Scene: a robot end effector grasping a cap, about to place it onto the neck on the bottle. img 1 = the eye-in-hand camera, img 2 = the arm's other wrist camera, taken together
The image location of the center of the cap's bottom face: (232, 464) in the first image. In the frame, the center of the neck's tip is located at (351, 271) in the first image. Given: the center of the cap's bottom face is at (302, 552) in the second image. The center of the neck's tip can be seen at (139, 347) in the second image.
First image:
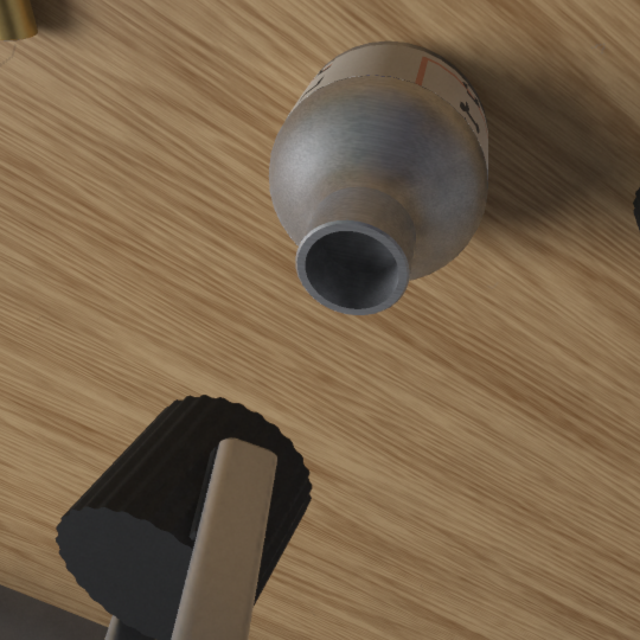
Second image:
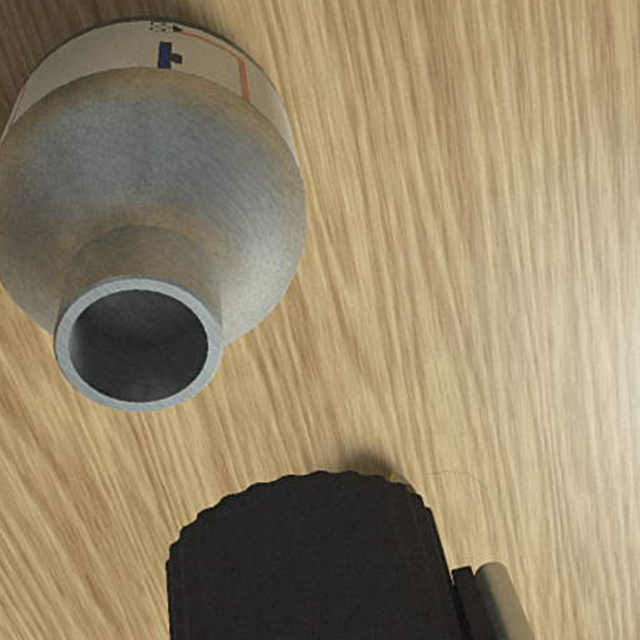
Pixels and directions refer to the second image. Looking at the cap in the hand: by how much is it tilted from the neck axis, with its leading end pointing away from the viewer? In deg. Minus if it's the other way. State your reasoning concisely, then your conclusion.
Leading end at (302, 552)
10 mm back along its center line: (316, 628)
If it were straight, that would be at (311, 618)
The difference has a component of 11.9 px away from the viewer
At about 5.85 px/mm, that's 11.9 / 5.85 = 2.0 mm
Its rear end leans asin(2.0 / 10) = 12° that way, so its leading end points toward the viewer
=> -12
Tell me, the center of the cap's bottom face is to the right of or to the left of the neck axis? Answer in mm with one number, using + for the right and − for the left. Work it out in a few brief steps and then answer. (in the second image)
Leading end at (302, 552), neck at (139, 347)
Gap along the axis ≈ 45.7 mm
Pushed straight on, it lands at (275, 340)
Its miss has a component of 137.1 px to the right
Scale that way ≈ 6.21 px/mm
Offset = 137.1 / 6.21 = 22.1 mm
=> +22.1
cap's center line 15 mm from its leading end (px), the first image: (188, 524)
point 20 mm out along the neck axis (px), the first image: (335, 326)
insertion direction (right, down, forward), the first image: [0.12, -0.60, 0.79]
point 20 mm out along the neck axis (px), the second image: (132, 429)
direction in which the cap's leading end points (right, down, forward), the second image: [-0.17, -0.67, 0.72]
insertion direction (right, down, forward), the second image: [-0.11, -0.51, 0.85]
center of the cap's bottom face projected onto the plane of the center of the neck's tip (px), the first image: (291, 316)
